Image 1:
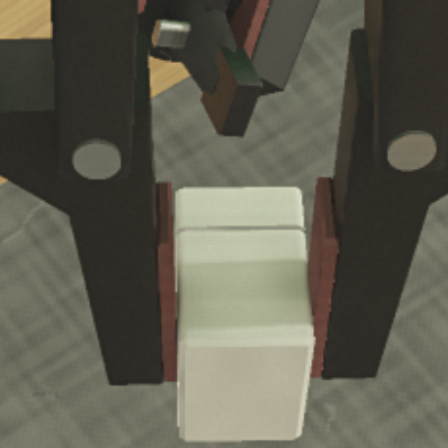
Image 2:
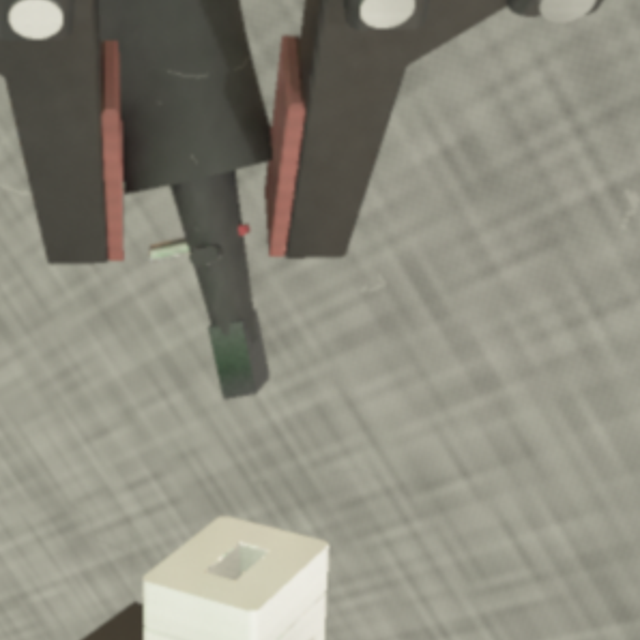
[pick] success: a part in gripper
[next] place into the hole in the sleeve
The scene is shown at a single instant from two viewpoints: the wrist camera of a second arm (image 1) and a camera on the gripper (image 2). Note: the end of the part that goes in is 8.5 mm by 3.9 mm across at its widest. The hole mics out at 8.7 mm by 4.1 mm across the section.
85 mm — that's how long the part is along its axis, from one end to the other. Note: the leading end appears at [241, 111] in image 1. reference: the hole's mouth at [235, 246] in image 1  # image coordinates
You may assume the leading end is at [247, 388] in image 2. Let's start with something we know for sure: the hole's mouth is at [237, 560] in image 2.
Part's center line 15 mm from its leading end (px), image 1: [207, 46]
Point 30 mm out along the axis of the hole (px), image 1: [226, 85]
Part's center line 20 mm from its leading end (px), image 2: [210, 214]
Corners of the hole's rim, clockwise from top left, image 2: [205, 571], [239, 542], [268, 550], [235, 579]
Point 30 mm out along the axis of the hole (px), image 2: [240, 327]
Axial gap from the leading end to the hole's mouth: 23.3 mm
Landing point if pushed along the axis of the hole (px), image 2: [244, 568]
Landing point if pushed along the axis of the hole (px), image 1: [248, 238]
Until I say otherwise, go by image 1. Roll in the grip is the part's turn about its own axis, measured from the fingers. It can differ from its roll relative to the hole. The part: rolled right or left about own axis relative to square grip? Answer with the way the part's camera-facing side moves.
Left
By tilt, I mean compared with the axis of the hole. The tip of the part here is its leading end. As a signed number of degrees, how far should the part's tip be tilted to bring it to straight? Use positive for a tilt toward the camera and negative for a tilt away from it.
-2°
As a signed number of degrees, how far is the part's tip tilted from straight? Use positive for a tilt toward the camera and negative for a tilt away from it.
+2°
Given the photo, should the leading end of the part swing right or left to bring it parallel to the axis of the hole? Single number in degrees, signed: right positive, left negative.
-16
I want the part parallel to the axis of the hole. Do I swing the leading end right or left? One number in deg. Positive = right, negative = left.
-16
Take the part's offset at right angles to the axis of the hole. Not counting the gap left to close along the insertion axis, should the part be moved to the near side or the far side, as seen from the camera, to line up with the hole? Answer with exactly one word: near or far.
far
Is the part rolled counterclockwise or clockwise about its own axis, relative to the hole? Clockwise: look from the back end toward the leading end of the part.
Counterclockwise
